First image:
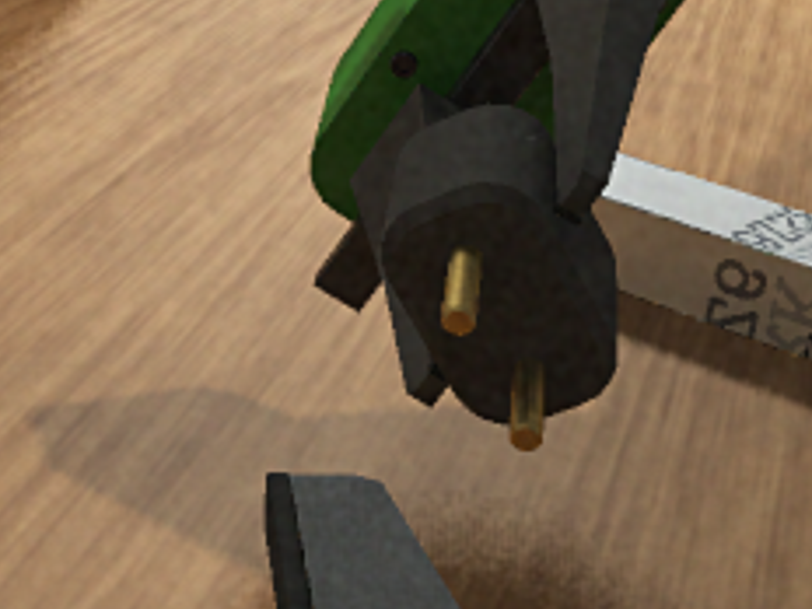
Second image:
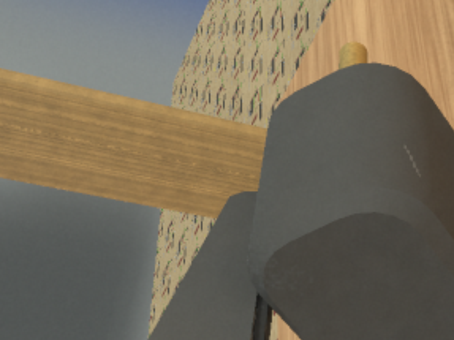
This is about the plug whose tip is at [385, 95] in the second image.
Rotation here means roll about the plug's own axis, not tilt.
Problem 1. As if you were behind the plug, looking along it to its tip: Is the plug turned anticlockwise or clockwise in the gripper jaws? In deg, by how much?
anticlockwise, 30 degrees
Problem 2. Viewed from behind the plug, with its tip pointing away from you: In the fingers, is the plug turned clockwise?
no
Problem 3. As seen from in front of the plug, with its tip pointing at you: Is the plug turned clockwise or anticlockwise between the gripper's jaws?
clockwise
